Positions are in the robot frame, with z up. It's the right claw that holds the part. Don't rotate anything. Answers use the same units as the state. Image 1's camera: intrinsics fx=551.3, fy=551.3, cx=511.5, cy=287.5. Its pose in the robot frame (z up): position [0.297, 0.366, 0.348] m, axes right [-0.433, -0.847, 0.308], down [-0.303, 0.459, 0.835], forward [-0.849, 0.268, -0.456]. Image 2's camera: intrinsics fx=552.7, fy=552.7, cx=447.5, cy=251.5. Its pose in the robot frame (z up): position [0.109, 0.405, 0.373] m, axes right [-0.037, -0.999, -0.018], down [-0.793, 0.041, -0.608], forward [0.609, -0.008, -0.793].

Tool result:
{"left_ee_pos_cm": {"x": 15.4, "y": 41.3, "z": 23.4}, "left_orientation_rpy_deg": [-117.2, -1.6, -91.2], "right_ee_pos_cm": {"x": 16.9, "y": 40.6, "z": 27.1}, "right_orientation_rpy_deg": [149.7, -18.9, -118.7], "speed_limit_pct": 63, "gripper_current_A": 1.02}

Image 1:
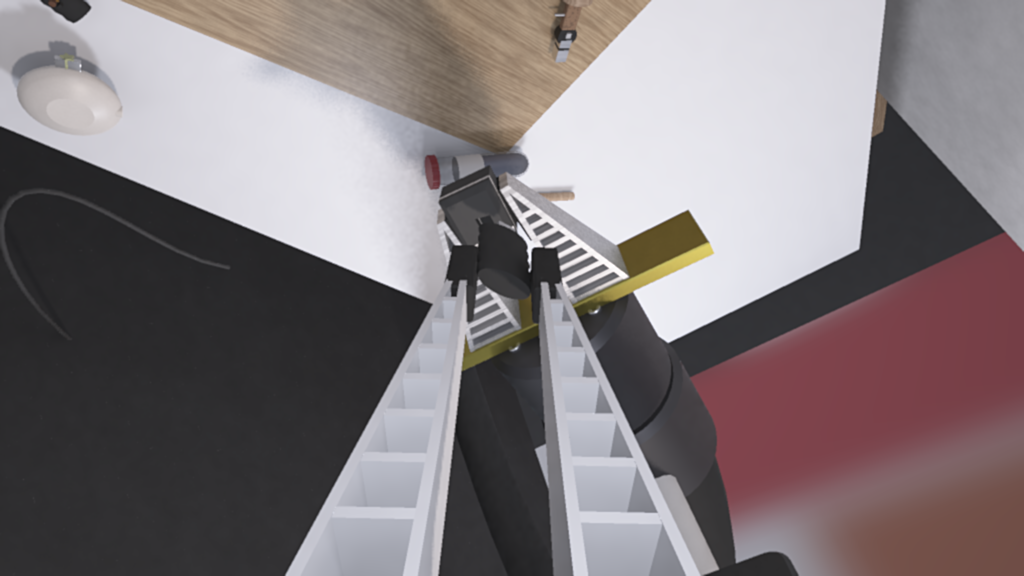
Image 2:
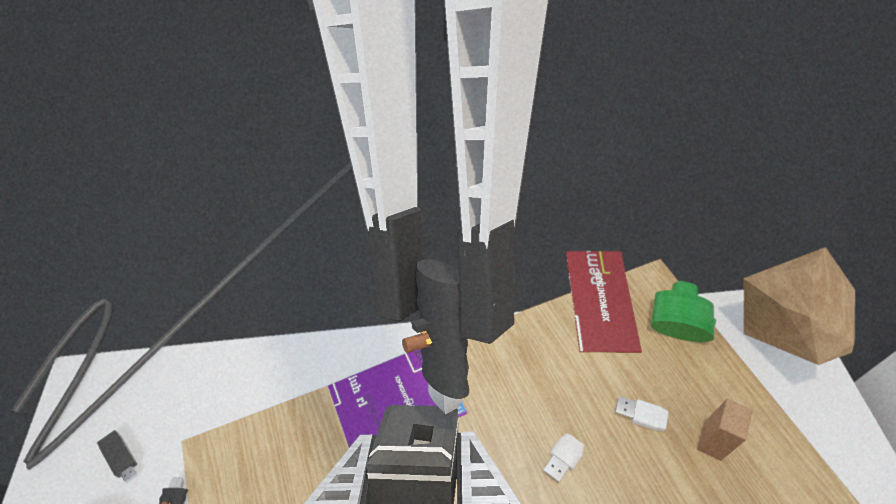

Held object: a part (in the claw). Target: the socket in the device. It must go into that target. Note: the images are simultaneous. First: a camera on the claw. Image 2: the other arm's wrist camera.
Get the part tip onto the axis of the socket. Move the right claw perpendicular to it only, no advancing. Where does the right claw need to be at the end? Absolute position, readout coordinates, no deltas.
{"x": 16.9, "y": 41.2, "z": 27.1}

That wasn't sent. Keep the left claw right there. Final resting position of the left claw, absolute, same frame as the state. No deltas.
{"x": 15.4, "y": 41.3, "z": 23.4}
